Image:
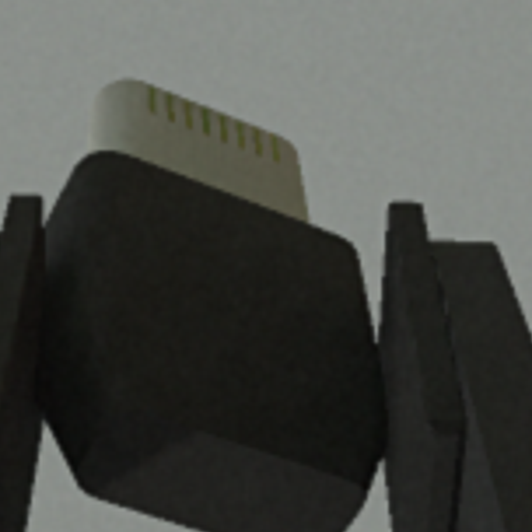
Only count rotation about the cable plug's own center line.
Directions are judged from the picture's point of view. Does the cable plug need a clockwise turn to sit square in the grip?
no
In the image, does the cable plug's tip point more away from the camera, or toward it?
away
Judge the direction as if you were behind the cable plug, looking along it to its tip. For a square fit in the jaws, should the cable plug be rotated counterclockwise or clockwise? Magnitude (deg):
counterclockwise, 25.6 degrees
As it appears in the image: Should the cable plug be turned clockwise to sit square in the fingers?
no
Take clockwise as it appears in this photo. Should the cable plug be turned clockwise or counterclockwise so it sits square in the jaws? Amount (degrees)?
counterclockwise, 25.6 degrees
